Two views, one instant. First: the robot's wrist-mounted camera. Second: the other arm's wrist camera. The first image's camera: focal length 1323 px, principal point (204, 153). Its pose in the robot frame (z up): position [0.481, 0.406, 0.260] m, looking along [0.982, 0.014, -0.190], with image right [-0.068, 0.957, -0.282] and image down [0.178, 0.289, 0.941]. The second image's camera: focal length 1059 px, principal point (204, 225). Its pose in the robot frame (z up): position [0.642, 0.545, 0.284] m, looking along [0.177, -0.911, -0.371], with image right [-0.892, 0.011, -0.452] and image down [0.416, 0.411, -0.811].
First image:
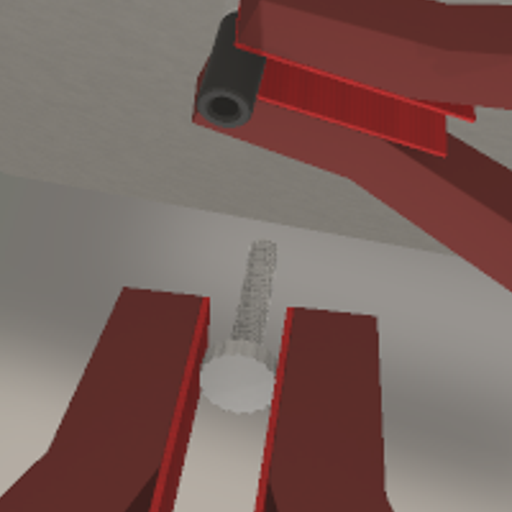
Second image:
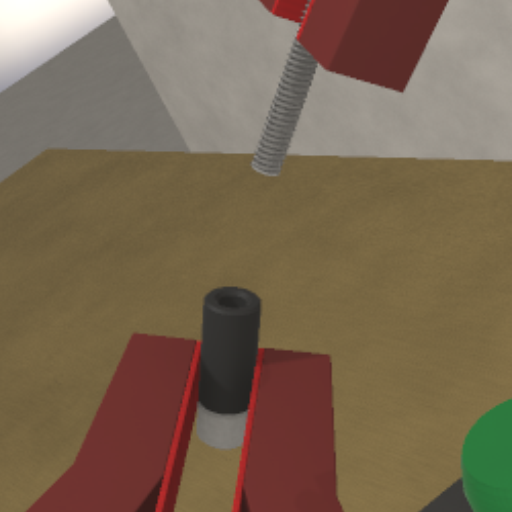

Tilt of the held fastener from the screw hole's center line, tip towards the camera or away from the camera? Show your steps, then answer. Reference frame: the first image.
If it were straight, the held fastener would be seen about 53° from end-on
It's seen about 39° from end-on
Its rear end leans 53 - 39 = 14° towards the camera, so its tip points away from the camera
So: away

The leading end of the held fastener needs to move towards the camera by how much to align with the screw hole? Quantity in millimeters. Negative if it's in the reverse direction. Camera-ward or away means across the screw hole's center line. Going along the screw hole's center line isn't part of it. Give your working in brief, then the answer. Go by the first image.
The first image: tip at (264, 249), screw hole at (223, 109)
The second image: tip at (264, 169), screw hole at (232, 298)
Let g be the gap along the axis, d the offset away from the first image's camera, and s the offset to the right in the first image
s ≈ 10.4 mm
In the first image it looks 16.4 mm out along the axis: 0.74 g + 0.68 d - 0.02 s = 16.4
In the second image it looks 3.0 mm across the axis (right is positive): -0.99 d + 0.13 s = 3.0
Solving: g = 24.0 mm, d = -1.7 mm
So: -1.7
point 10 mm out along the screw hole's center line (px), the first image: (209, 159)
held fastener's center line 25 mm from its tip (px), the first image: (238, 379)
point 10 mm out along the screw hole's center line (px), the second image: (236, 236)
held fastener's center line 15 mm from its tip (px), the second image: (303, 59)
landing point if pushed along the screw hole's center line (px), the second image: (252, 335)
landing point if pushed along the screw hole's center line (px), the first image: (295, 119)
